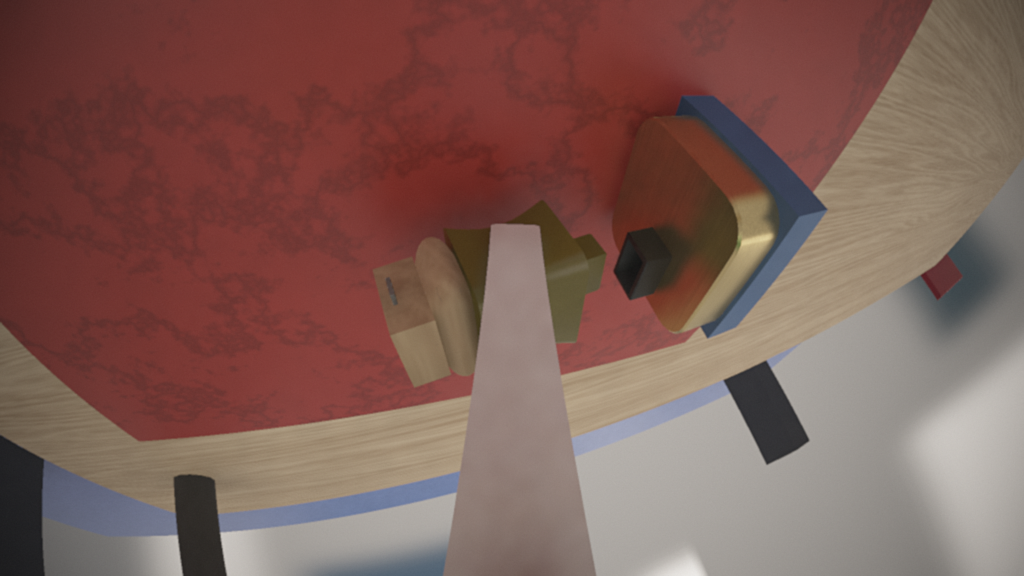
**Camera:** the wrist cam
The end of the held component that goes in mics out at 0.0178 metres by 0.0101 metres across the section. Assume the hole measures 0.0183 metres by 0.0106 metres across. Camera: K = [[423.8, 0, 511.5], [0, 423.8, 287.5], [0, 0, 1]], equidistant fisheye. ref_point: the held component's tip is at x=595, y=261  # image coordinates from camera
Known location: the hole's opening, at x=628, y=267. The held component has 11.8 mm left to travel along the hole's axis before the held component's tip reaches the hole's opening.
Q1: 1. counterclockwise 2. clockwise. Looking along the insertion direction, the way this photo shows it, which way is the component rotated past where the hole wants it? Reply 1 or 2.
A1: 1
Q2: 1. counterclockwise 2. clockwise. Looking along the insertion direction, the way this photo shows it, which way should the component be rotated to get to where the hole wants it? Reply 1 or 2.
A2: 2
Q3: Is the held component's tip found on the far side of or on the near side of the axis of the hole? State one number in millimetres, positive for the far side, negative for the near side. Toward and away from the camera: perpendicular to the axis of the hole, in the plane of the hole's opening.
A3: 0
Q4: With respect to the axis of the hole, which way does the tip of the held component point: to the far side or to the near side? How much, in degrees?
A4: 1° to the far side
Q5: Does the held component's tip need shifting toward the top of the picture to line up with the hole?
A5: no
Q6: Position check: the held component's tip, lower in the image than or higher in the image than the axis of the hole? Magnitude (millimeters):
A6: 5 mm higher
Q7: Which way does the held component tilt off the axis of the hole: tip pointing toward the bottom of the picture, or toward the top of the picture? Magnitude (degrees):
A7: 5° up
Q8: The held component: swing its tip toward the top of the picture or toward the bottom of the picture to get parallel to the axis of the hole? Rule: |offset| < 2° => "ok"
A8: down
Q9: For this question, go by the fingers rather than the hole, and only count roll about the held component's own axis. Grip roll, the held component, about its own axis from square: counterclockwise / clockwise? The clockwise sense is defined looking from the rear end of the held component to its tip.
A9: counterclockwise
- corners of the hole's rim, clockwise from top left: x=628, y=238, x=643, y=262, x=628, y=294, x=615, y=272
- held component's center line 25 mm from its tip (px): x=527, y=284
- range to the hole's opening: 14.8 cm
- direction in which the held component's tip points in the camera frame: [0.92, -0.31, 0.23]
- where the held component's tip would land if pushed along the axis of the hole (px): x=625, y=254
